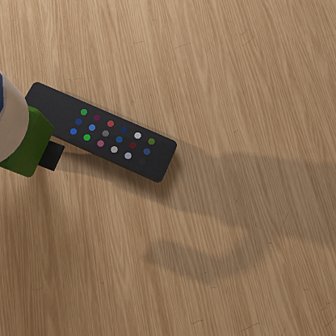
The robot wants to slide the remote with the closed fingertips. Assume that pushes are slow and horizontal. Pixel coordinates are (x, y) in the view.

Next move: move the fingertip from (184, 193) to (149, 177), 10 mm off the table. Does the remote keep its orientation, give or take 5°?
Yes.
